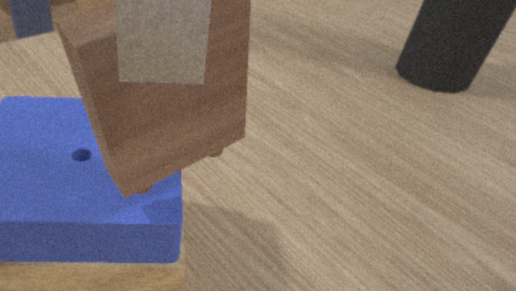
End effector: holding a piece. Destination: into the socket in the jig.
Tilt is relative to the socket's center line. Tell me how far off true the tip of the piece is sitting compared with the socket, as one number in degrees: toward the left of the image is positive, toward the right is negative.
-8°

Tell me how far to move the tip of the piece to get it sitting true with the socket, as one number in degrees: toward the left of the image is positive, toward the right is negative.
8°

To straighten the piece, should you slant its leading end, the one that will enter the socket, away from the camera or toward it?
toward

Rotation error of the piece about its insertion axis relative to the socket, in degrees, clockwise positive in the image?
-29

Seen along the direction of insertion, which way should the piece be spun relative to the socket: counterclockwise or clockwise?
It should be spun clockwise.

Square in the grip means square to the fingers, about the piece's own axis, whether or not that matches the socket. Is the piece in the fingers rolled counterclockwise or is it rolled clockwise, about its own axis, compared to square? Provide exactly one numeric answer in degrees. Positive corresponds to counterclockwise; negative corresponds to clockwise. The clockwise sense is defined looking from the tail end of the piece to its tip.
+28

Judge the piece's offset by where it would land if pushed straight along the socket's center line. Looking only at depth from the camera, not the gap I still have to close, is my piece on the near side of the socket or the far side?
It's on the near side.

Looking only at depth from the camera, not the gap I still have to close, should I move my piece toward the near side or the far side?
Toward the far side.

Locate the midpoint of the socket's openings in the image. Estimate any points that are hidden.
[118, 155]

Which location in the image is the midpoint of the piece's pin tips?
[178, 168]

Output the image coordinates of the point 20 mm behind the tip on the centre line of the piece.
[173, 129]

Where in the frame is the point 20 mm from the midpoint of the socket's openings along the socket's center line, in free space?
[116, 115]

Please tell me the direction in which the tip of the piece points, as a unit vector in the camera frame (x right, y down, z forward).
[0.09, 0.61, 0.79]

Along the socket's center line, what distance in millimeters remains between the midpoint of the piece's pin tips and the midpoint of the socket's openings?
10 mm

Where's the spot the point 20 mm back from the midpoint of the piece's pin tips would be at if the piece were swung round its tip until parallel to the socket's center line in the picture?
[181, 124]

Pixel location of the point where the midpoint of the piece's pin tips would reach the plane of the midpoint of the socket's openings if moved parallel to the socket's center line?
[177, 188]

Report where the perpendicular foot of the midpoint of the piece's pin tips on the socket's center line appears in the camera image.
[117, 135]

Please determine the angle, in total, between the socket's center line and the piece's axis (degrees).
11
